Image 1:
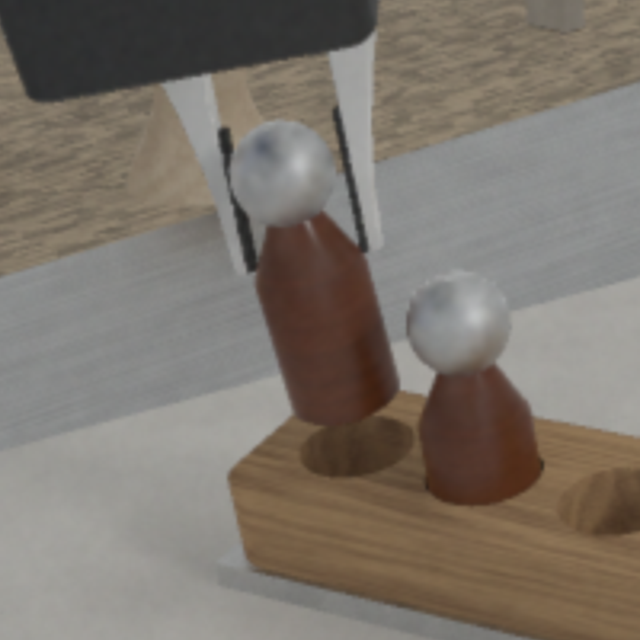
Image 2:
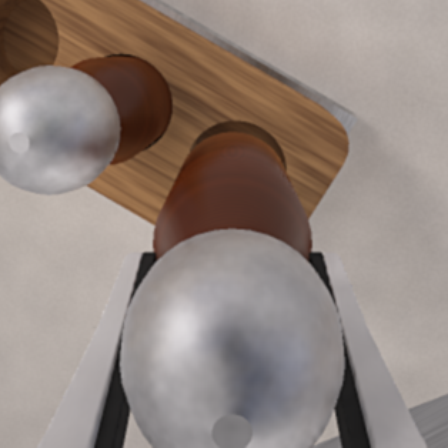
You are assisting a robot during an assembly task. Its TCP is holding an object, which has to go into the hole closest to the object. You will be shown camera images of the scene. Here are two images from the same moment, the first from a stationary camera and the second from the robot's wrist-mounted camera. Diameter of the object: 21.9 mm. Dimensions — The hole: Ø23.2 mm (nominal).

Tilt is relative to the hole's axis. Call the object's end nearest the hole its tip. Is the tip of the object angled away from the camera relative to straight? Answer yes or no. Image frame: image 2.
yes
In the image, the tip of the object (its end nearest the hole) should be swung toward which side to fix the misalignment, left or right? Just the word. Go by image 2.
right
